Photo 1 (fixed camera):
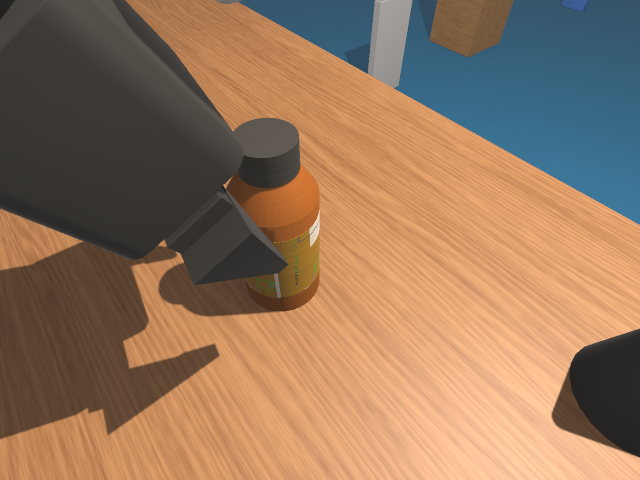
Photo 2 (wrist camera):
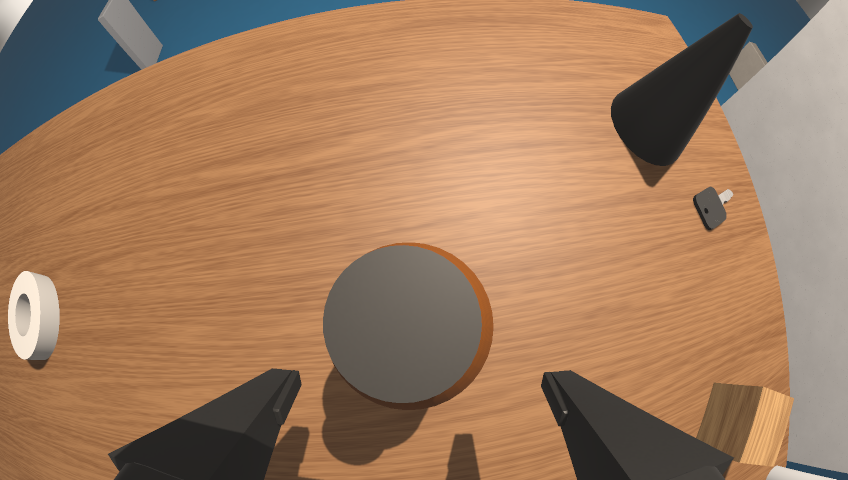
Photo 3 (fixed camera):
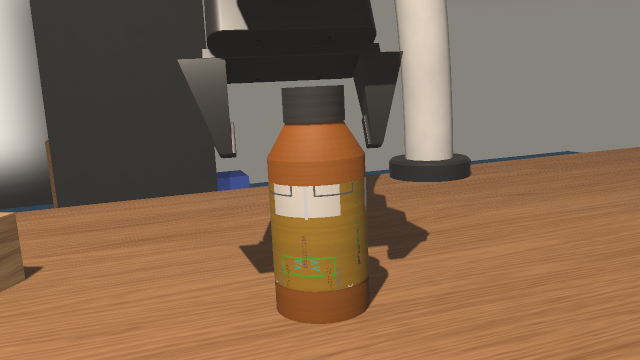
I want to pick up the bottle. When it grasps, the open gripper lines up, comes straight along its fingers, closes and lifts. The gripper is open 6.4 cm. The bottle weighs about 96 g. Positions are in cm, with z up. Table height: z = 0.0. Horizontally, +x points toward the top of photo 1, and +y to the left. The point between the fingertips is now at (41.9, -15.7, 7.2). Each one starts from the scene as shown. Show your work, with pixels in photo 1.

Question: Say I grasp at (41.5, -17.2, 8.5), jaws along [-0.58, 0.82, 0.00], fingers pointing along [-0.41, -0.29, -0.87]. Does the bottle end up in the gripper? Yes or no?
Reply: Open fingertips: (205, 224) and (337, 164)
Their height above the table: 8.5 cm
Way in: clear.
The fingers overlap it by 2.2 cm from their tips.
Width at the pads: 2.5 cm
Once gripped, the pads press on it about 20° from head-on.
Weight: about 96 g
Center of mass: (276, 230)
The pads can hold that.
Answer: Yes

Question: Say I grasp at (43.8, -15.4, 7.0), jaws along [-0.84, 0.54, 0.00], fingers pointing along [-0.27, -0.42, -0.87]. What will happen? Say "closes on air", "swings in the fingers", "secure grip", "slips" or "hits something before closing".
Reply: Open fingertips: (199, 223) and (284, 149)
Their height above the table: 7.0 cm
Way in: clear.
The fingers overlap it by 0.8 cm from their tips.
They meet a corner or a slope.
That's too steep for friction to hold.
Answer: slips

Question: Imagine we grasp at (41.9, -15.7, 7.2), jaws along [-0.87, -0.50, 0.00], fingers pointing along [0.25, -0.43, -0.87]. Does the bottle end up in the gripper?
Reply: Open fingertips: (220, 168) and (276, 256)
Their height above the table: 7.2 cm
Way in: clear.
The fingers overlap it by 0.8 cm from their tips.
They meet a corner or a slope.
That's too steep for friction to hold.
Answer: No.

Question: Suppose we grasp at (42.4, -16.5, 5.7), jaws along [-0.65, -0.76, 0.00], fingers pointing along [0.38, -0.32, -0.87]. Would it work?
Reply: Open fingertips: (224, 193) and (317, 255)
Their height above the table: 5.7 cm
Way in: clear.
The fingers overlap it by 2.5 cm from their tips.
Width at the pads: 4.2 cm
Once gripped, the pads press on it about 15° from head-on.
Weight: about 96 g
Center of mass: (276, 230)
The pads can hold that.
Answer: Yes

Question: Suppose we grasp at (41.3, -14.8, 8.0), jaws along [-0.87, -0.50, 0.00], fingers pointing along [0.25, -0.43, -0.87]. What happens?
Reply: Open fingertips: (196, 162) and (250, 255)
Their height above the table: 8.0 cm
Way in: clear.
Between the pads: nothing. They close 0.7 cm short of it.
Answer: The fingers miss it, and close on air.

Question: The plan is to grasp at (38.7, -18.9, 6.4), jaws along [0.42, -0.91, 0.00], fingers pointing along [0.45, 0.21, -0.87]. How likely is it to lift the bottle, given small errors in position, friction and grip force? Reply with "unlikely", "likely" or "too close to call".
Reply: Open fingertips: (241, 303) and (382, 250)
Their height above the table: 6.4 cm
Way in: clear.
Between the pads: nothing. They close 3.4 cm to the side of it.
Answer: unlikely

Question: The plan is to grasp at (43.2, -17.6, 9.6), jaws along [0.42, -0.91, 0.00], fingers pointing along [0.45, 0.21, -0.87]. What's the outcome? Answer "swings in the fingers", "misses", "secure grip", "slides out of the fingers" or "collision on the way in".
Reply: Open fingertips: (212, 166) and (352, 128)
Their height above the table: 9.6 cm
Way in: clear.
The fingers overlap it by 0.9 cm from their tips.
Width at the pads: 2.8 cm
Once gripped, the pads press on it about 10° from head-on.
Weight: about 96 g
Center of mass: (276, 230)
The pads can hold that.
Answer: secure grip
